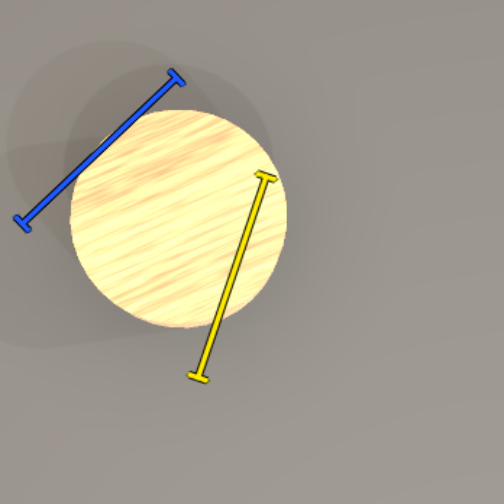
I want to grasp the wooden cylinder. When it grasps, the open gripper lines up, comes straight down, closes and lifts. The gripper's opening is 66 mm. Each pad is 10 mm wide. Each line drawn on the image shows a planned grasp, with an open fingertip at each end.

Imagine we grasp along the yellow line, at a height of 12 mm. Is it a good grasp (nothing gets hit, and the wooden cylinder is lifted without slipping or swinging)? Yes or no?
No
